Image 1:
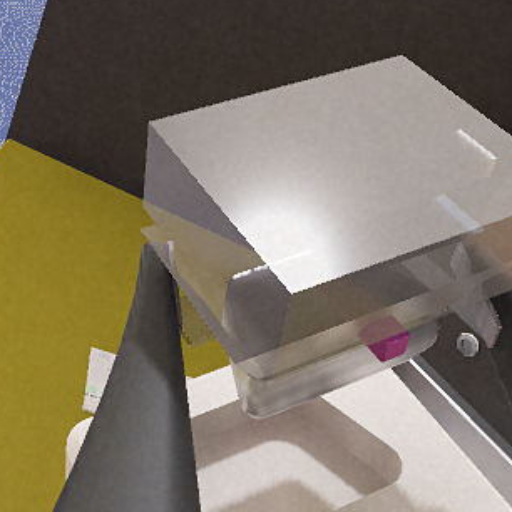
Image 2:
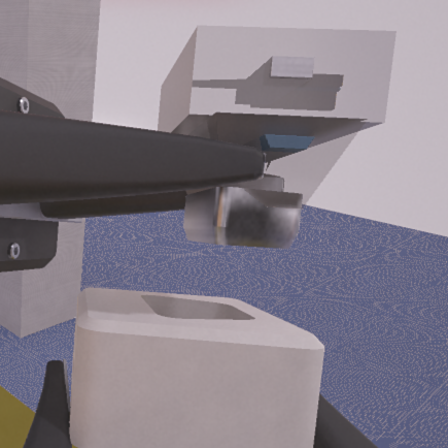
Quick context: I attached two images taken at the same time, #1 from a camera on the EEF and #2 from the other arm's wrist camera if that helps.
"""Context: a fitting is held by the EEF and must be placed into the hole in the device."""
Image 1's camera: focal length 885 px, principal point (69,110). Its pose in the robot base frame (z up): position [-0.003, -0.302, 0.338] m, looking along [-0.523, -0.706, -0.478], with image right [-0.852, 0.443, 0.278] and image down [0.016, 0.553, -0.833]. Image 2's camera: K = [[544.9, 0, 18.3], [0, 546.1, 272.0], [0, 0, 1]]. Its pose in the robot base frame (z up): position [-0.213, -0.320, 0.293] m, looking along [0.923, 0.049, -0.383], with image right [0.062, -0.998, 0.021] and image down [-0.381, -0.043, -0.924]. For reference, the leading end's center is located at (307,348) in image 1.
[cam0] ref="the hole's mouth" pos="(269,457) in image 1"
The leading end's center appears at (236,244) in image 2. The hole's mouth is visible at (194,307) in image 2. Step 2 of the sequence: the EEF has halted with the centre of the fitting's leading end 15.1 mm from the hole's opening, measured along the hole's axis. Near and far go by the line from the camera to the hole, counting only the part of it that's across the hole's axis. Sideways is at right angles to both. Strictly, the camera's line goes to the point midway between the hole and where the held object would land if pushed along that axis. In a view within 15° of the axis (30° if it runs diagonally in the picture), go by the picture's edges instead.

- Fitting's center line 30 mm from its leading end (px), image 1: (345,196)
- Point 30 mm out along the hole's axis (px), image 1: (300,326)
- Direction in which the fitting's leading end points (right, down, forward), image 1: [0.00, 0.81, 0.59]
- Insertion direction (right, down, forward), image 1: [0.00, 0.80, 0.59]
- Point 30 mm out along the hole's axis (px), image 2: (207,175)
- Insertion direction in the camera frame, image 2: [-0.06, 0.99, 0.09]
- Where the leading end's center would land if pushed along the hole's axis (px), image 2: (229,315)
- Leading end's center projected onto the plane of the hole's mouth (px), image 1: (292,409)
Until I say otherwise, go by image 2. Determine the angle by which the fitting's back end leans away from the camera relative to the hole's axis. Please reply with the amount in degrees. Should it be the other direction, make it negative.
-0.1
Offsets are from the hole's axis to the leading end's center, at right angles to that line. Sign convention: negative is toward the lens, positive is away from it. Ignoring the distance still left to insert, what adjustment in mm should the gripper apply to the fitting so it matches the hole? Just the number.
6.4
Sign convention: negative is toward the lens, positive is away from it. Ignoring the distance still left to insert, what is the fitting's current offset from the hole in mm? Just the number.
-6.4
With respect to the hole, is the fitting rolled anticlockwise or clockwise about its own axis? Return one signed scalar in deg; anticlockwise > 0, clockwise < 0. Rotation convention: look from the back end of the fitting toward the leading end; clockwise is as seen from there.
0.0
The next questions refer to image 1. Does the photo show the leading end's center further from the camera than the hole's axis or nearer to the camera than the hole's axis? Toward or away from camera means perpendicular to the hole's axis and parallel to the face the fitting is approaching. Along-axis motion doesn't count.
Further
